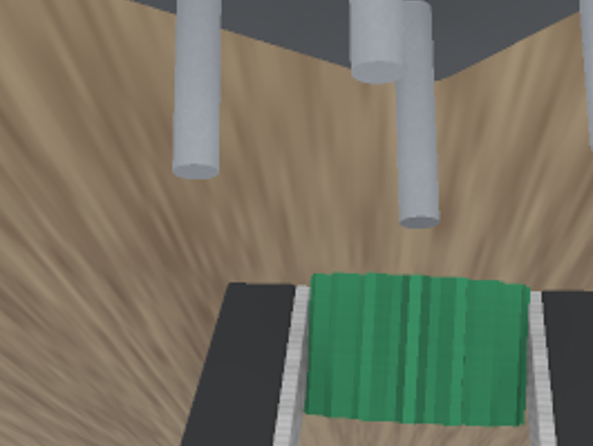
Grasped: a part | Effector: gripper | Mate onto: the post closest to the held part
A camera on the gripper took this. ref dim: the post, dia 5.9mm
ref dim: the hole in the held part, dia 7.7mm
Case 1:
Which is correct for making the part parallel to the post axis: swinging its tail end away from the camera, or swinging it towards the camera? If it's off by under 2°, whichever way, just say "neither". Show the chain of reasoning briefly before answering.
If it were straight, the part would be seen about 75° from end-on
It's seen about 87° from end-on
Its tail end leans 87 - 75 = 12° away from the camera, so its leading end points towards the camera
Answer: towards

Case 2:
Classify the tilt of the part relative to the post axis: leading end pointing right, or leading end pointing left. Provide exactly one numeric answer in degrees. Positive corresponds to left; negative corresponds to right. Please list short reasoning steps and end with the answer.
Leading end at (420, 281)
10 mm back along its center line: (416, 352)
If it were straight, that would be at (422, 351)
The difference has a component of 6.2 px left
At about 7.15 px/mm, that's 6.2 / 7.15 = 0.9 mm
Its tail end leans asin(0.9 / 10) = 5° that way, so its leading end points right
Answer: -5

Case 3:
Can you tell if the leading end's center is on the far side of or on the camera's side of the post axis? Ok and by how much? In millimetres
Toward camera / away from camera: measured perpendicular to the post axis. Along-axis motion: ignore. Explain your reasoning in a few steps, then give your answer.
Leading end at (420, 281), post at (419, 222)
Gap along the axis ≈ 9.9 mm
Pushed straight on, it lands at (418, 214)
Its miss has a component of 8.2 px towards the camera
Scale that way ≈ 2.13 px/mm
Offset = 8.2 / 2.13 = 3.8 mm
Answer: camera's side, 3.8 mm

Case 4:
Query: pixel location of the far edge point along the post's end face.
(419, 228)

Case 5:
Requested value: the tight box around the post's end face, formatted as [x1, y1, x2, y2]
[399, 216, 439, 228]

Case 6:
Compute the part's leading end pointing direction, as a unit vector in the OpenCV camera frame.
[0.05, -0.99, 0.09]

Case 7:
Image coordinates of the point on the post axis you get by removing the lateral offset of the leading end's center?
(421, 288)
